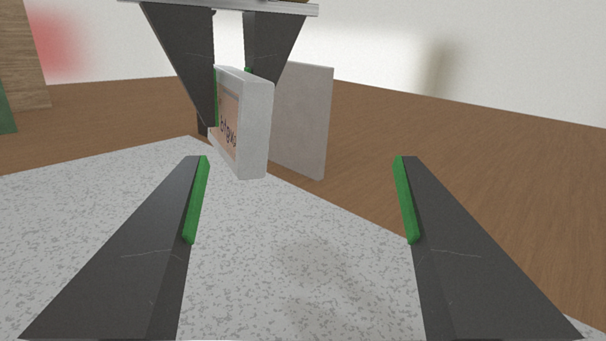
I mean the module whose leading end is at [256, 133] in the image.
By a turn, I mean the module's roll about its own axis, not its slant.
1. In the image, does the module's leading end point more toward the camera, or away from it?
toward
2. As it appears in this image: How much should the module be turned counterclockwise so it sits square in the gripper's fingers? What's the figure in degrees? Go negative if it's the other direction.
5
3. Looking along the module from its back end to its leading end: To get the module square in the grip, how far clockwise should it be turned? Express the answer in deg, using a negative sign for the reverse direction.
5
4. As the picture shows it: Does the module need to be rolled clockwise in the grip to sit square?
no
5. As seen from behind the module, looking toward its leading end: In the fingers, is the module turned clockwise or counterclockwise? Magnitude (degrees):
5° counterclockwise
